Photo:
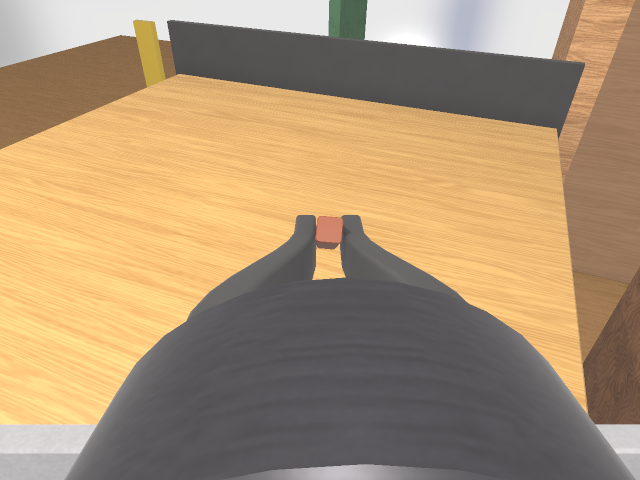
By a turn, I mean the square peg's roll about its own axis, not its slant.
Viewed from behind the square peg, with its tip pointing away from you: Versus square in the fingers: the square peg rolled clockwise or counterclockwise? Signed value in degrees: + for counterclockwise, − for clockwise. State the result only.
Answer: -5

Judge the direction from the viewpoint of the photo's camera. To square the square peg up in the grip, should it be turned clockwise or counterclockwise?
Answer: counterclockwise
